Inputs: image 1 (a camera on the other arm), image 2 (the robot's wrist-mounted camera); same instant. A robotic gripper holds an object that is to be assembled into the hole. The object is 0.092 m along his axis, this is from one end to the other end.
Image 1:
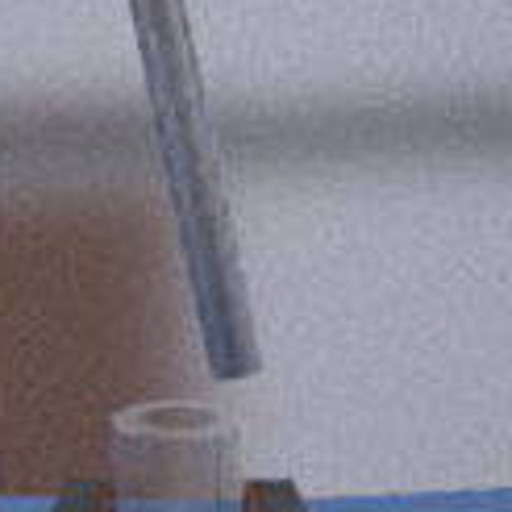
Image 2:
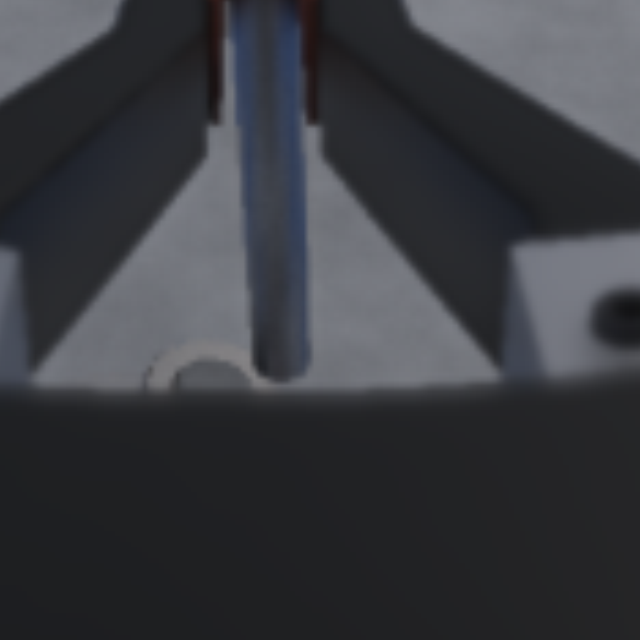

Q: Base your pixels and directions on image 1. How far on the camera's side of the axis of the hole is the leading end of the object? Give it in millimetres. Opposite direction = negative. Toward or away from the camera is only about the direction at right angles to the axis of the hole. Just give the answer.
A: -1.0
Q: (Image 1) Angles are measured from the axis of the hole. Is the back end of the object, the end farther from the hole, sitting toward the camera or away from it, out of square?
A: Away from it
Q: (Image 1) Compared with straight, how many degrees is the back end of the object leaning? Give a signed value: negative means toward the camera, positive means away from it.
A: +3°
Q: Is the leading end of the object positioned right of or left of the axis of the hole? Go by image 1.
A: right
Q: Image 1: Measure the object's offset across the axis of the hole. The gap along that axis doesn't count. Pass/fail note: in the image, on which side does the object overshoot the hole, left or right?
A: Right
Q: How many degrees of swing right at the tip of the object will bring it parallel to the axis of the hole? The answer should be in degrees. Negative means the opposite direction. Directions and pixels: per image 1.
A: -12
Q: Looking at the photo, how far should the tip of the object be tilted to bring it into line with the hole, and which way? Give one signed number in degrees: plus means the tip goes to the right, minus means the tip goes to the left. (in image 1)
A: -12°
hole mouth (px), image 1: [178, 417]
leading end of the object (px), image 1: [238, 373]
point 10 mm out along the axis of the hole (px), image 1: [178, 335]
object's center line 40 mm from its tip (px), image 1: [165, 41]
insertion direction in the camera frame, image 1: [0.00, 1.00, -0.03]
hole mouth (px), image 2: [213, 391]
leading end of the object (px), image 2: [281, 360]
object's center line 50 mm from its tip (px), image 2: [266, 51]
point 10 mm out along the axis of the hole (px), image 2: [228, 344]
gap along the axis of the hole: 5.2 mm
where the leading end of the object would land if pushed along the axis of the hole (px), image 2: [272, 384]
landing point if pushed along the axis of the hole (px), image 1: [238, 415]
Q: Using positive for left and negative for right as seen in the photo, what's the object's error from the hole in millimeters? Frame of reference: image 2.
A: -6.1 mm
